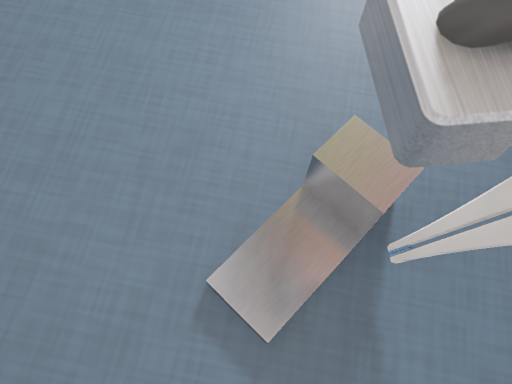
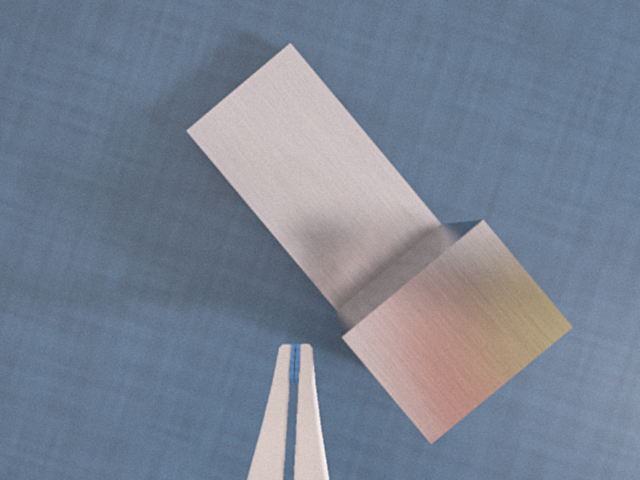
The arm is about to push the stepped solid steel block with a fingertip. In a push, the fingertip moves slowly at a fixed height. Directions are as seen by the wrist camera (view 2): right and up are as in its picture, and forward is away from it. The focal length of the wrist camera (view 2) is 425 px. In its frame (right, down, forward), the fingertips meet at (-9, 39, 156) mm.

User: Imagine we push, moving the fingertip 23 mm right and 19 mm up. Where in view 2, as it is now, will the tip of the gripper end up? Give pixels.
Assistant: (359, 295)

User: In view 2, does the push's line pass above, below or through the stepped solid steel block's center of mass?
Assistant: Through it

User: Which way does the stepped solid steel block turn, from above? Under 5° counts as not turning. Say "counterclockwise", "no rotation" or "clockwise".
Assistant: no rotation

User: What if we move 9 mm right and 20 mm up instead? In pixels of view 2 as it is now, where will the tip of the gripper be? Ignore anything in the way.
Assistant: (322, 291)

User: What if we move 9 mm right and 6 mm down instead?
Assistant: (320, 363)

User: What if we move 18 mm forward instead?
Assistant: (298, 336)

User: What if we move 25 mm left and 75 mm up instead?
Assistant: (227, 141)

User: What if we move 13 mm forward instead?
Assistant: (298, 338)
